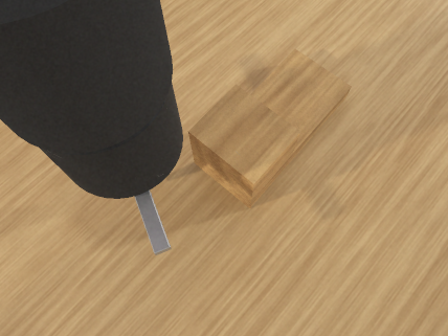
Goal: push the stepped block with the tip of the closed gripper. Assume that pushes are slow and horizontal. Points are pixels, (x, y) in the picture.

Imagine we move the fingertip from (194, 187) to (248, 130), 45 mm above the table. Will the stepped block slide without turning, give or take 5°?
Yes.
